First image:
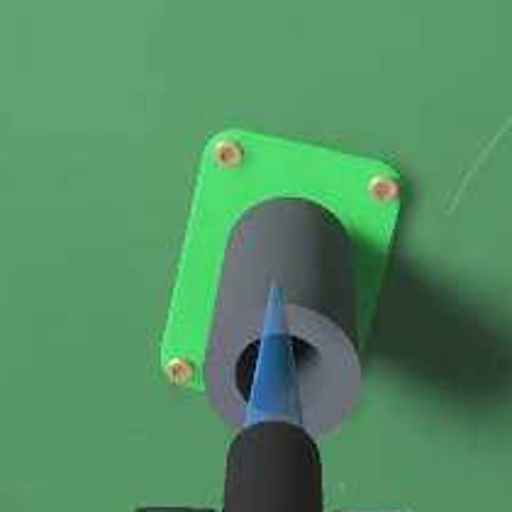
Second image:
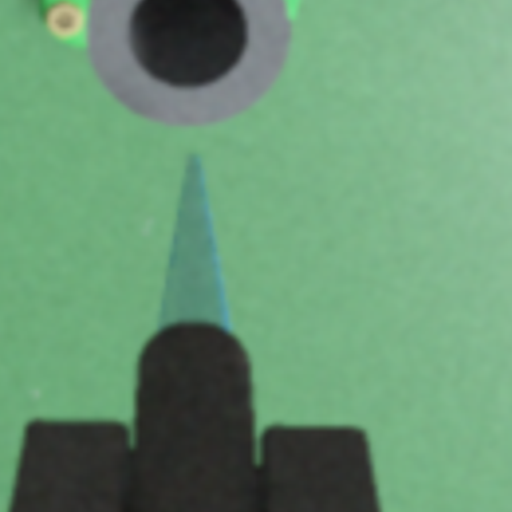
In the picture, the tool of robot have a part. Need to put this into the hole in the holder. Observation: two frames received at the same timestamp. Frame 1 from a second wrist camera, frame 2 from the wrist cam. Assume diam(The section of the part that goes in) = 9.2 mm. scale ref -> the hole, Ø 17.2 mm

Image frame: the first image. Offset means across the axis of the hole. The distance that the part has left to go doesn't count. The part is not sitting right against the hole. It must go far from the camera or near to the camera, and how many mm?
Far from the camera, by 18.9 mm.
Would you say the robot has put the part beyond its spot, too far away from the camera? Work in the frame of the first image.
No
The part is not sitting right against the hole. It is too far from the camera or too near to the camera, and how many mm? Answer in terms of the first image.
Too near to the camera, by 18.9 mm.
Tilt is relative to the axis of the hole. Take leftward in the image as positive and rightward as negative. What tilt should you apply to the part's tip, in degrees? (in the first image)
-1.7°
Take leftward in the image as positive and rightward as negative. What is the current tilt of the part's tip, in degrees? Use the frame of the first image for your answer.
1.7°
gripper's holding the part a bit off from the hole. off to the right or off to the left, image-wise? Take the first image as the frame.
to the left
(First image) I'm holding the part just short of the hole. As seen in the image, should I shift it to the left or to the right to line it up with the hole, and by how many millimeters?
To the right, 1.9 mm
